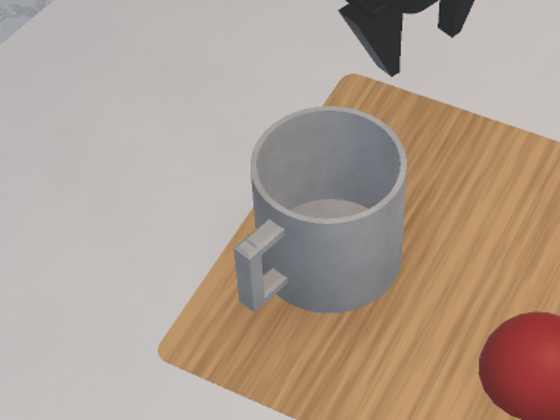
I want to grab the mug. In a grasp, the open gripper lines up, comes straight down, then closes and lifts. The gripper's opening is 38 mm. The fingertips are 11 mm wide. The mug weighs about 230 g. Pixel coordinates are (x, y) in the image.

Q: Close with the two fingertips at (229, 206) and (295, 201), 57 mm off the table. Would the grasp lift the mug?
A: Yes
